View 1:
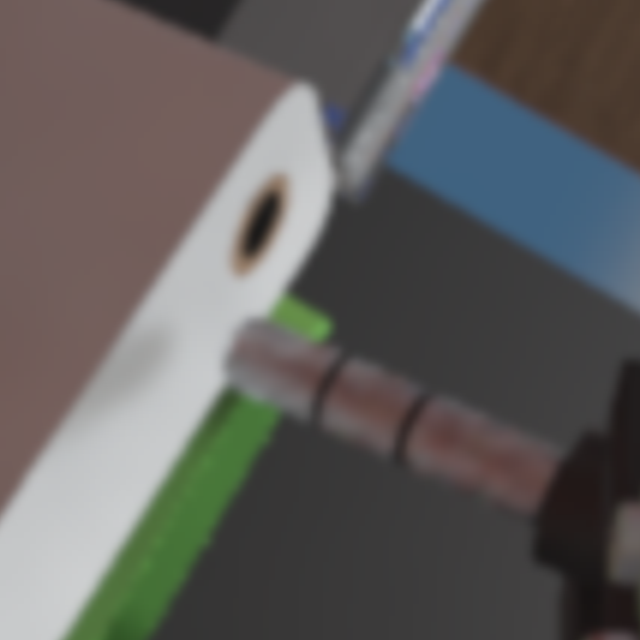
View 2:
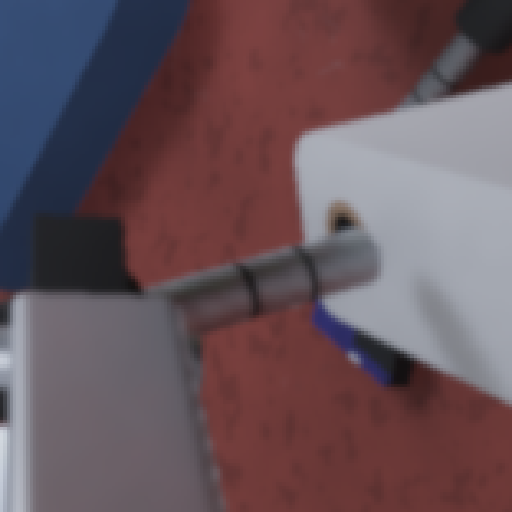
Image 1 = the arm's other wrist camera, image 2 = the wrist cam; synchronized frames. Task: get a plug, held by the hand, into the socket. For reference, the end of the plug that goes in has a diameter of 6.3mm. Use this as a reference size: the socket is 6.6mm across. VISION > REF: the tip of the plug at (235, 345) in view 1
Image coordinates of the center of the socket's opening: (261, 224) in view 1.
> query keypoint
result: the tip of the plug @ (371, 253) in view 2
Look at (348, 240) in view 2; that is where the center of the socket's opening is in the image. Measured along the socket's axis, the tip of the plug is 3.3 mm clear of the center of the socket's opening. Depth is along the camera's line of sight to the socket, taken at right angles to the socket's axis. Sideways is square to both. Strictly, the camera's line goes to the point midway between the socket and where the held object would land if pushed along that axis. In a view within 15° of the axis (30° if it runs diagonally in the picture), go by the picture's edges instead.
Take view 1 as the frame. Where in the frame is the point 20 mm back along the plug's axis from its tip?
(450, 444)

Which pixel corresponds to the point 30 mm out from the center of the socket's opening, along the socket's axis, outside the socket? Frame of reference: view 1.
(582, 370)

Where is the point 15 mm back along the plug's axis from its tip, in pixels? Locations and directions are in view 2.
(257, 287)

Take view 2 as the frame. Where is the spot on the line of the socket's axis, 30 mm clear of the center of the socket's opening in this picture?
(126, 300)

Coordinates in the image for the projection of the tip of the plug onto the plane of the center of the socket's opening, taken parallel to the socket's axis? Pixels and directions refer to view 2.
(395, 246)

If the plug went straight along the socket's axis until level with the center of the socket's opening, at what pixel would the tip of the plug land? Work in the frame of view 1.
(201, 329)

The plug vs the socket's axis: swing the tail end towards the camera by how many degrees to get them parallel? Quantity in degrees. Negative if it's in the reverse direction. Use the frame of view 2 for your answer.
+0.8

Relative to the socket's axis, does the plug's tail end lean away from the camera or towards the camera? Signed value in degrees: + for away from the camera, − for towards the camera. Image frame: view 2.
+0.8

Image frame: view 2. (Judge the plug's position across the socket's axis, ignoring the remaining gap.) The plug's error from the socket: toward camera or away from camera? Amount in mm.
Toward camera, 10.1 mm.

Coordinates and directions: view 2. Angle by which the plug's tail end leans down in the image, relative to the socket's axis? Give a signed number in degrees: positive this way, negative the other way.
+0.7

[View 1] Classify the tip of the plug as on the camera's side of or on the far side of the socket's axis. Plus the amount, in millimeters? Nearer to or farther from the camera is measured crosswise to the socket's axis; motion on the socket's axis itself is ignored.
2.2 mm to the camera's side

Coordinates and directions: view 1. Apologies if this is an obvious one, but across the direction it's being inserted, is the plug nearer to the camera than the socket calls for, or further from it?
nearer

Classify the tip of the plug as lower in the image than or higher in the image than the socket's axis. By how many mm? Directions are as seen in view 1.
10.0 mm lower

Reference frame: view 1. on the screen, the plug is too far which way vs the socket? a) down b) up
a
